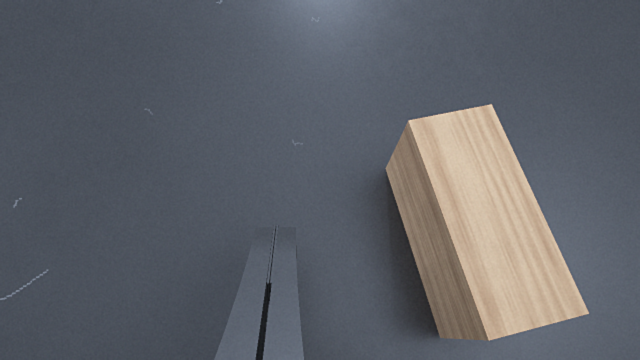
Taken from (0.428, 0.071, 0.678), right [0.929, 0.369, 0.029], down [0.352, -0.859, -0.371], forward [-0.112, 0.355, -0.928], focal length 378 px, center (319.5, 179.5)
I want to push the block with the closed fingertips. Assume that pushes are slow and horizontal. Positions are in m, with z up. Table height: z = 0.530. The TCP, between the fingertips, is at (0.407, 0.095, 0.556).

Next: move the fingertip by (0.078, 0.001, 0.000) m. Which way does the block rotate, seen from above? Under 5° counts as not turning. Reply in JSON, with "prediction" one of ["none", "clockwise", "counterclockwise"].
{"prediction": "counterclockwise"}

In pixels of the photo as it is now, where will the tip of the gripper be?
(512, 326)

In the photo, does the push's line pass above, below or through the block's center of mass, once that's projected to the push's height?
Below it

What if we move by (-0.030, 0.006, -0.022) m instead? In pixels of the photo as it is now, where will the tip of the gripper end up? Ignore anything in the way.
(219, 205)

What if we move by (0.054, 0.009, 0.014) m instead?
(459, 265)
